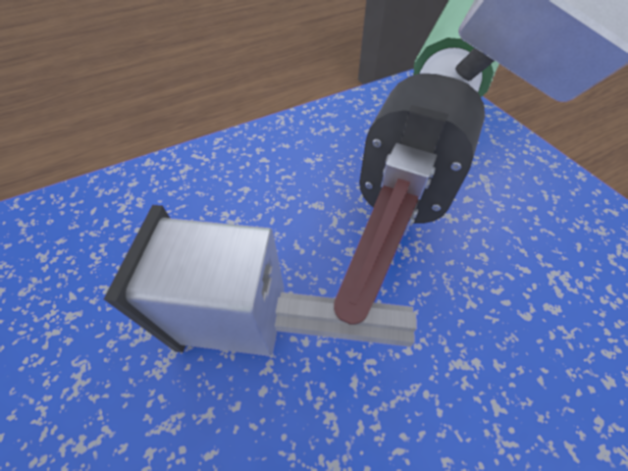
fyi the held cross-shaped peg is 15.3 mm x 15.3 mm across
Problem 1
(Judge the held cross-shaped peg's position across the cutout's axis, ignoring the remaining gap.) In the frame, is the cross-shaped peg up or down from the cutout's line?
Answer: It's down from the line in the frame.

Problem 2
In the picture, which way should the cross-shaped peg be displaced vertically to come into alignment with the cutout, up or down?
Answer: Up

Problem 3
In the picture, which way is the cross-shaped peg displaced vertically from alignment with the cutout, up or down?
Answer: Down
